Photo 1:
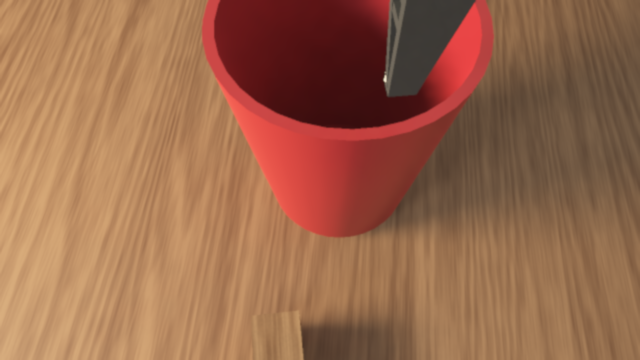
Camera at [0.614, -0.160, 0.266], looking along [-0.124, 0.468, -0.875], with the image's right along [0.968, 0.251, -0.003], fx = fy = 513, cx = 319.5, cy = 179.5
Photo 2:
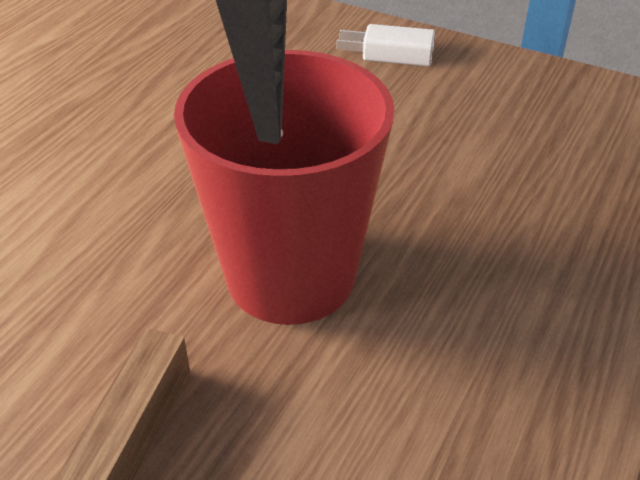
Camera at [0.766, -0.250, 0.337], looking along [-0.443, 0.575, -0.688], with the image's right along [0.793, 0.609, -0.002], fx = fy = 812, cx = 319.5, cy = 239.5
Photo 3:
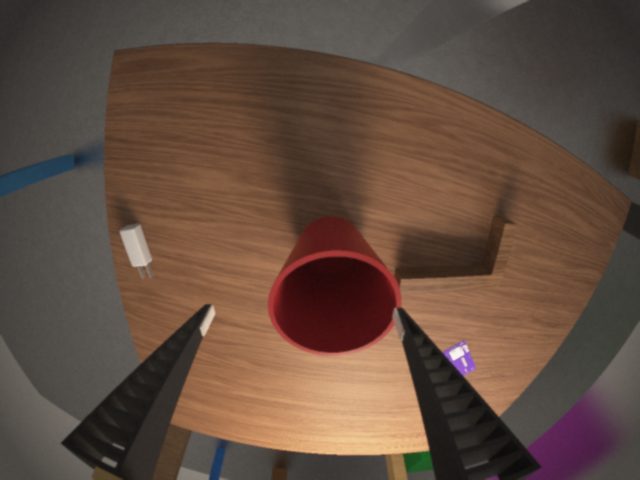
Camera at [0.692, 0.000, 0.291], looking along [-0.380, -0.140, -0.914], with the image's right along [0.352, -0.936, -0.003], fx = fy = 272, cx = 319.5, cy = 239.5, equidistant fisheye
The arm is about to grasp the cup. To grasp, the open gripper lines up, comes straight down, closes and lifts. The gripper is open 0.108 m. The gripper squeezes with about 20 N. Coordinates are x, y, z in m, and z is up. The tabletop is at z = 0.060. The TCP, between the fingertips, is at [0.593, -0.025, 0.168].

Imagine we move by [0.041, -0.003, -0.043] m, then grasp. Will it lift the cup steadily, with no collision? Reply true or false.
false

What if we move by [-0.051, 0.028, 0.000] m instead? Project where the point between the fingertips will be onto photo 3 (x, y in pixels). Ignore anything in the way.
[240, 353]

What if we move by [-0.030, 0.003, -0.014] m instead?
[284, 331]
